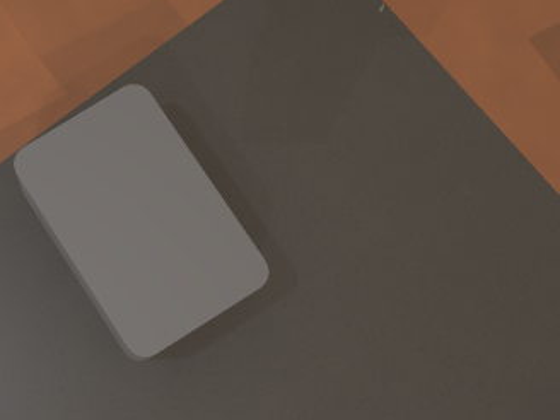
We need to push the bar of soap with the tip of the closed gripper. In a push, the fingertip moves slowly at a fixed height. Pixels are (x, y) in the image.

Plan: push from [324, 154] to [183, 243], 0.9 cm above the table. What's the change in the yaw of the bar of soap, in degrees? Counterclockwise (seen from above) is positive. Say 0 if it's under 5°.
-35

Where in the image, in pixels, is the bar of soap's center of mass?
[136, 226]
